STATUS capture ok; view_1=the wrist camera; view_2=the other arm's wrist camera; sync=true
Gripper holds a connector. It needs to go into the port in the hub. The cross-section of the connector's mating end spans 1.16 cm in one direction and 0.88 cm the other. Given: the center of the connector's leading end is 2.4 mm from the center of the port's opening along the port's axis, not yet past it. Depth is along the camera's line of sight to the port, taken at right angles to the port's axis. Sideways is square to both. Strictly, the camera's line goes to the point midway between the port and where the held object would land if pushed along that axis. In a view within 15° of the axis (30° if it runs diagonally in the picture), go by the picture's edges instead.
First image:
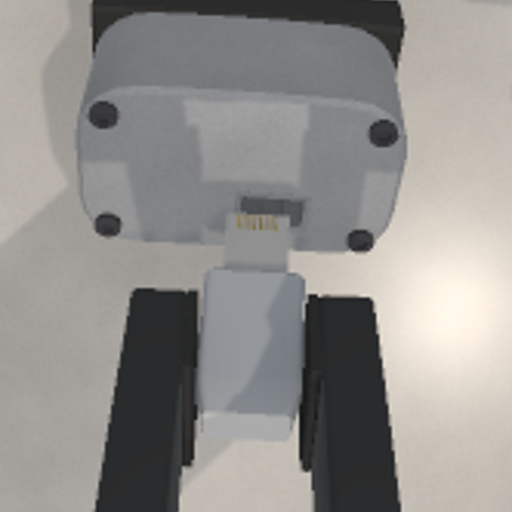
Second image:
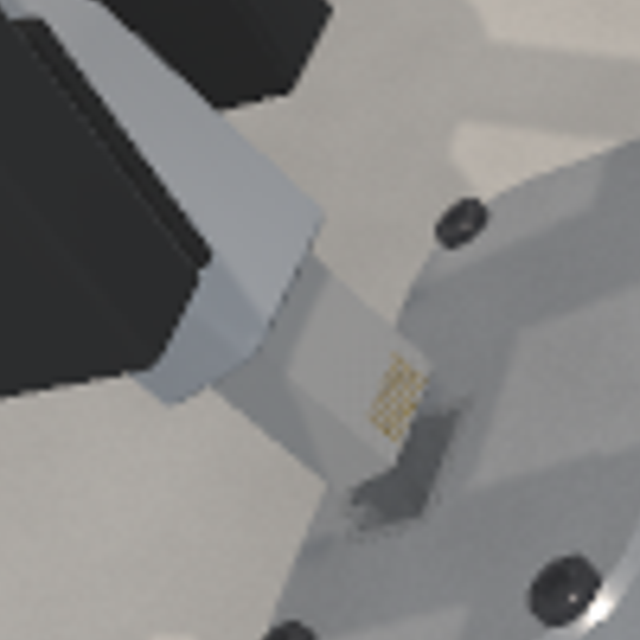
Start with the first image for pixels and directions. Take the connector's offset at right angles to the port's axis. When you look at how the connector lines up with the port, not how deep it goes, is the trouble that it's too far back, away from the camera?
Yes
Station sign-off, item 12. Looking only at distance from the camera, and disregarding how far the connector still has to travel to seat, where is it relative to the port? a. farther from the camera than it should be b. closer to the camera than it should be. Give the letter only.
a
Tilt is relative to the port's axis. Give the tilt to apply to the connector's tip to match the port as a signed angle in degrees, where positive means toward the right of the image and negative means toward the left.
-2°
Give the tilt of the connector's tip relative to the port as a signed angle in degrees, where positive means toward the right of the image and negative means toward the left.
+2°
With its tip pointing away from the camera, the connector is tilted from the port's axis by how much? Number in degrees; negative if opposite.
-9
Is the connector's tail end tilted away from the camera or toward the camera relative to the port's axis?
Away
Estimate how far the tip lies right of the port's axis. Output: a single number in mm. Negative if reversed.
-2.6
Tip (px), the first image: (257, 224)
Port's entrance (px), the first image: (271, 212)
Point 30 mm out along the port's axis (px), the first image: (271, 327)
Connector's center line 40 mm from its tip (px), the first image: (247, 408)
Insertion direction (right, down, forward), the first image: [0.03, -0.83, 0.56]
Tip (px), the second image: (389, 430)
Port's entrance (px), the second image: (410, 469)
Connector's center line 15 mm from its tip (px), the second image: (250, 310)
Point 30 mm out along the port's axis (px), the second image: (155, 202)
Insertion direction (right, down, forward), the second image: [0.51, 0.62, 0.60]
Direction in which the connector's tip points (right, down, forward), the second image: [0.63, 0.60, 0.50]
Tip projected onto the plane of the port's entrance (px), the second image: (407, 449)
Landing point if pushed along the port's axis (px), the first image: (257, 216)
